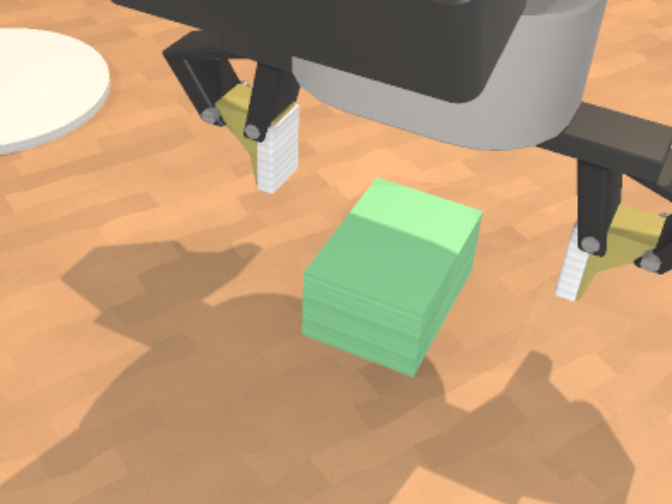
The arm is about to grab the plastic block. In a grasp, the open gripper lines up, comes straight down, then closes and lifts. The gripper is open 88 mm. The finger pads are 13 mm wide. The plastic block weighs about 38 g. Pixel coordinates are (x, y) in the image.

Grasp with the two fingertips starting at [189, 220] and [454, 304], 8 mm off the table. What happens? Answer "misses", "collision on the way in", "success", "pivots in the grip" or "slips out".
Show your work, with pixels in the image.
Way in: clear.
The fingers overlap it by 16 mm from their tips.
Width at the pads: 34 mm
Once gripped, the pads press on it head-on.
Weight: about 38 g
Center of mass: [394, 271], 2 mm horizontally from the middle of where it's gripped
The pads can hold that.
Answer: success
